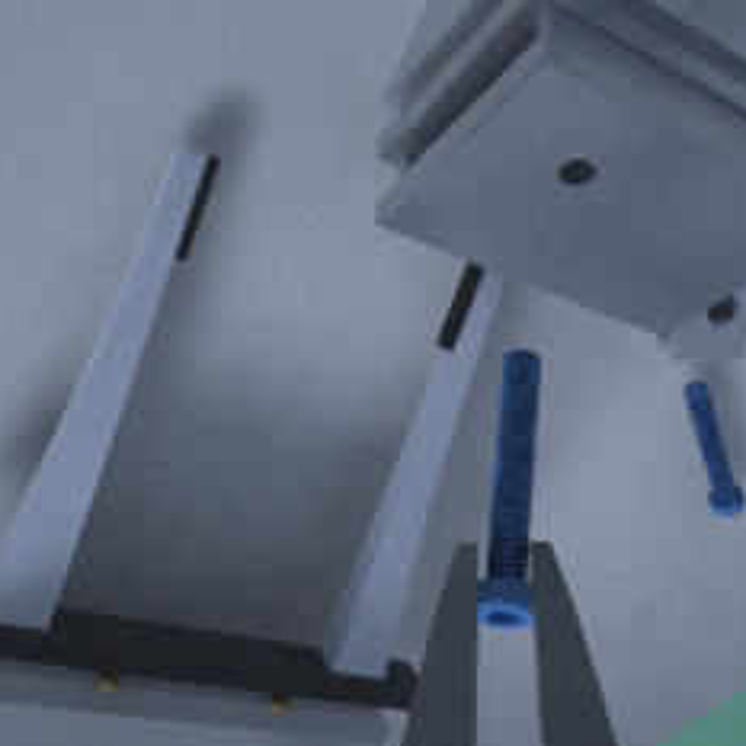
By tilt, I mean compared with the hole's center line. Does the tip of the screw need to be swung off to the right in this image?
No.
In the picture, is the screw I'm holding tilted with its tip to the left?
No
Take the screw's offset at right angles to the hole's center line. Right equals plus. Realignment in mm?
10.2 mm
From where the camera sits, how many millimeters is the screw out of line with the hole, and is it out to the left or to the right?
10.2 mm, to the left
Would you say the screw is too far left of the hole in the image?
Yes
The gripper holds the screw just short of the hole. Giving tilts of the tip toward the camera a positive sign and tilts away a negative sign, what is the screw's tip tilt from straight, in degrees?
-5.3°
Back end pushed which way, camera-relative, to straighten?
Away from the camera.
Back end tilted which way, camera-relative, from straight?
Toward the camera.
